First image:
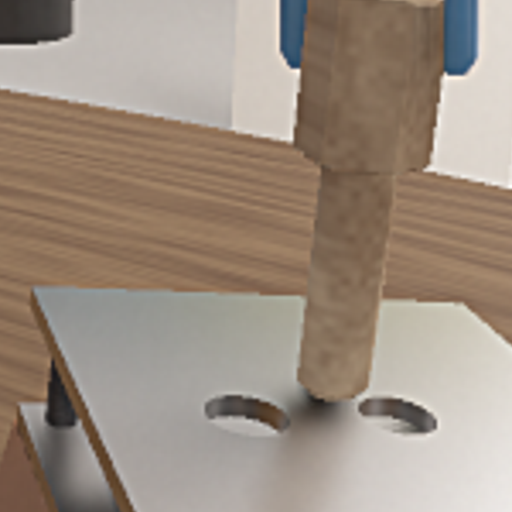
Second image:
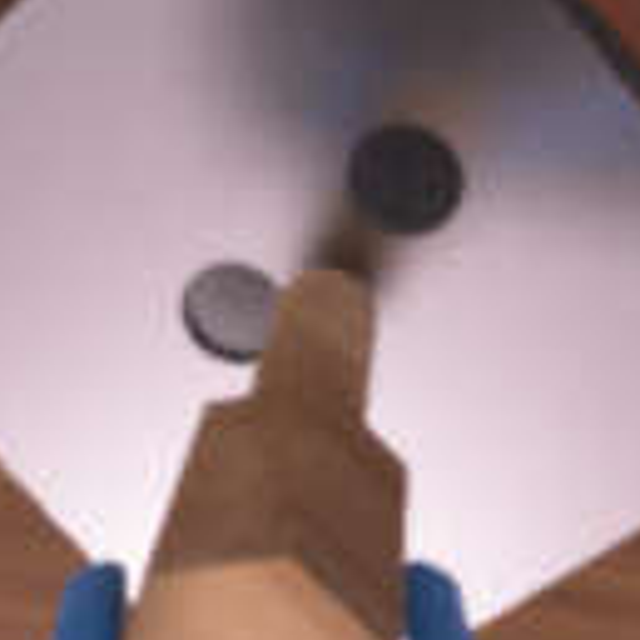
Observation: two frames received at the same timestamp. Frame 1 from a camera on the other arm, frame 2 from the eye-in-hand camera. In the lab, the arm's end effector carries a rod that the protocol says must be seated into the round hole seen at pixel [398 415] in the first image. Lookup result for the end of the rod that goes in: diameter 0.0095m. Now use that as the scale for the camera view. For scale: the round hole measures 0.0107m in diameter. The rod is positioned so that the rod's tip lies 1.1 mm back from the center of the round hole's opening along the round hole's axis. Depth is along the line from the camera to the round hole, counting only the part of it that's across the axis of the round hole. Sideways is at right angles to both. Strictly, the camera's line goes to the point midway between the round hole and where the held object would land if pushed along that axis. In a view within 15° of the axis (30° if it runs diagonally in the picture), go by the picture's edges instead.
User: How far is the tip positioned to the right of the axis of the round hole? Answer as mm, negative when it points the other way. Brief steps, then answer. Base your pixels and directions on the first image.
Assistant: Tip at (331, 389), round hole at (398, 415)
Gap along the axis ≈ 1.1 mm
Pushed straight in, it lands at (330, 397)
Its miss has a component of 70.3 px to the left
Scale that way ≈ 7.65 px/mm
Offset = 70.3 / 7.65 = 9.2 mm
So: -9.2
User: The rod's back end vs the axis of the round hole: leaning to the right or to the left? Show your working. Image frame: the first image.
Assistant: Tip at (331, 389)
30 mm back along its center line: (360, 165)
If it were straight, that would be at (380, 169)
The difference has a component of 20.7 px to the left
At about 8.18 px/mm, that's 20.7 / 8.18 = 2.5 mm
Its back end leans asin(2.5 / 30) = 5° that way, so its tip points to the right
So: Left
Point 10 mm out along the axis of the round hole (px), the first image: (415, 345)
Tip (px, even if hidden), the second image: (327, 311)
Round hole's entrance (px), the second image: (234, 313)
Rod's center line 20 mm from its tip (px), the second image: (305, 412)
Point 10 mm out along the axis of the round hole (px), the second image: (208, 359)
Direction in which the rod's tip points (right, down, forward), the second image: [0.13, -0.32, 0.94]
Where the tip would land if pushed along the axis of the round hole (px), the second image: (329, 306)
